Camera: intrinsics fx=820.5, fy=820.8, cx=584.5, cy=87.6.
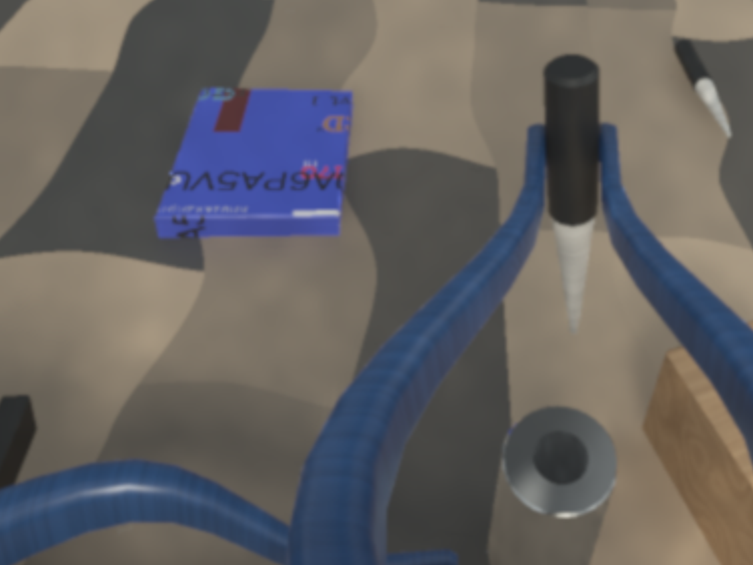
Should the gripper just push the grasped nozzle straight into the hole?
No. Tilt the grasped nozzle's back end 8° right, pivoting on its lower end. Shift the grasped nozzle 0.0033 m right and 0.0147 m towards the camera. Then guide it straight in.

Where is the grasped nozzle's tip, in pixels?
(574, 330)

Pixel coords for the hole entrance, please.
(560, 457)

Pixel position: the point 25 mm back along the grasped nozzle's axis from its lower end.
(573, 252)

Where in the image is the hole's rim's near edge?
(555, 483)

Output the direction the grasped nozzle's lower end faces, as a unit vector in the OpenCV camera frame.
[0.00, 0.82, 0.57]

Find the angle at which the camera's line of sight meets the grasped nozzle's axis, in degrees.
39

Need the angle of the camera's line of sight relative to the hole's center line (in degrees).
31

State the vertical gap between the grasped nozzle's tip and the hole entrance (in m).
0.0264

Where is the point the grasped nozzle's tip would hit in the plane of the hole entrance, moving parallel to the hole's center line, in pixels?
(559, 399)

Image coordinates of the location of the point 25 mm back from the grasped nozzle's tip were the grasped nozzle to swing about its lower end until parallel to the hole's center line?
(590, 254)

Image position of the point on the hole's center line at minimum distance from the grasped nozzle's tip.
(576, 388)
